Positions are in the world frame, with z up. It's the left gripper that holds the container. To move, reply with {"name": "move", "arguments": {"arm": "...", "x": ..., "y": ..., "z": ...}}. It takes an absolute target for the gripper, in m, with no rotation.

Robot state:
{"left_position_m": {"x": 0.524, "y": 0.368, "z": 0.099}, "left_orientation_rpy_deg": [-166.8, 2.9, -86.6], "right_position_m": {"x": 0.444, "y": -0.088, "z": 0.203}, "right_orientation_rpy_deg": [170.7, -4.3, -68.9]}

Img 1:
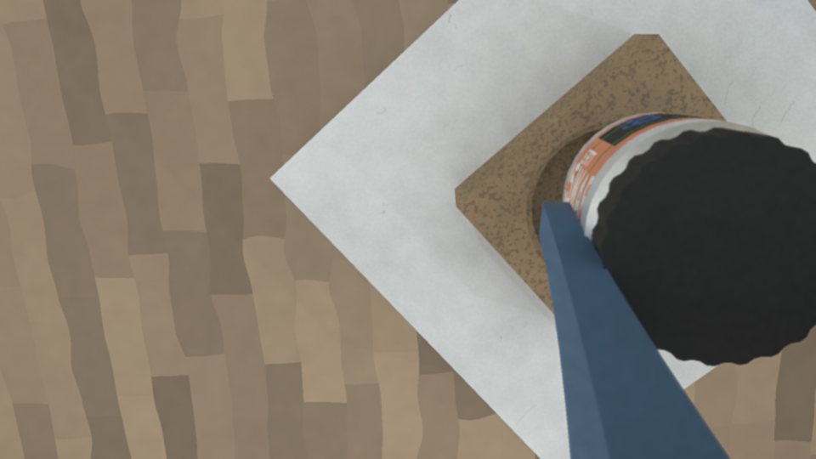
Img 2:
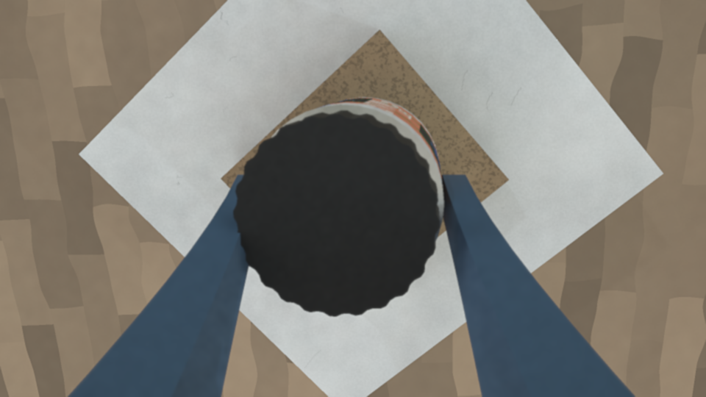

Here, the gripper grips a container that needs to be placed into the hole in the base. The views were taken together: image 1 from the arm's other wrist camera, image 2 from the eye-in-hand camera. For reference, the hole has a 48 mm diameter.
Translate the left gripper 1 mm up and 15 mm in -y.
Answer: {"name": "move", "arguments": {"arm": "left", "x": 0.524, "y": 0.353, "z": 0.100}}
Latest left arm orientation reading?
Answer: [-166.8, 2.9, -86.6]
